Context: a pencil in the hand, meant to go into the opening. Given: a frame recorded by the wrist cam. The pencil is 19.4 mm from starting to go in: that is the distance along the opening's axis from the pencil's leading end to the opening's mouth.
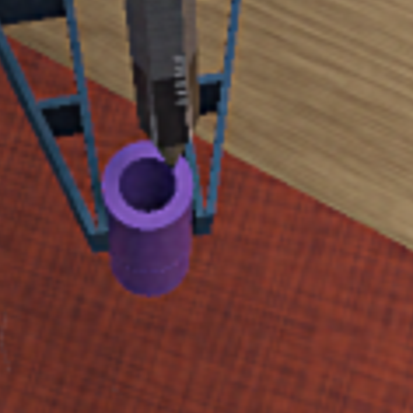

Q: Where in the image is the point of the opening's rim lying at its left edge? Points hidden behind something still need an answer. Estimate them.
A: (118, 184)
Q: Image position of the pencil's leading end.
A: (172, 166)
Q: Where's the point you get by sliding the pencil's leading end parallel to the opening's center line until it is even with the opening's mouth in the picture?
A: (171, 204)
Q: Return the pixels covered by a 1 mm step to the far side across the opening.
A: 5.5
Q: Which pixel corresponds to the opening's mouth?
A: (147, 184)
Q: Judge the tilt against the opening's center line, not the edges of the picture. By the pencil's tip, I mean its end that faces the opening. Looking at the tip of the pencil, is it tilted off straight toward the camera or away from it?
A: Toward
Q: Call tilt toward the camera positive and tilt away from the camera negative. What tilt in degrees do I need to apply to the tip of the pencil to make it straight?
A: -3°
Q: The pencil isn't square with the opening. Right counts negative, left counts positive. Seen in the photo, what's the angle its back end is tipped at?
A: 2°
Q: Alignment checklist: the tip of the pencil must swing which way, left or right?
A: left
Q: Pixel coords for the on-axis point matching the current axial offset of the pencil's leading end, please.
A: (146, 146)
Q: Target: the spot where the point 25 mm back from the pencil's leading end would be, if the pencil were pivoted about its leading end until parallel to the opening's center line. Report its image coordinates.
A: (173, 110)
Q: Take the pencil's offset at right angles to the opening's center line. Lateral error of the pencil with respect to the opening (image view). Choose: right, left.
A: Right
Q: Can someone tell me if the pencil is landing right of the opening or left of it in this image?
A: It's landing right of it.
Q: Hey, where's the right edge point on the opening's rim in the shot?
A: (176, 184)
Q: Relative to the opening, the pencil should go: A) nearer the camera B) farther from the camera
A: B
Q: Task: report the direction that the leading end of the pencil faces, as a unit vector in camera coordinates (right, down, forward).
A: [0.01, 0.51, 0.86]
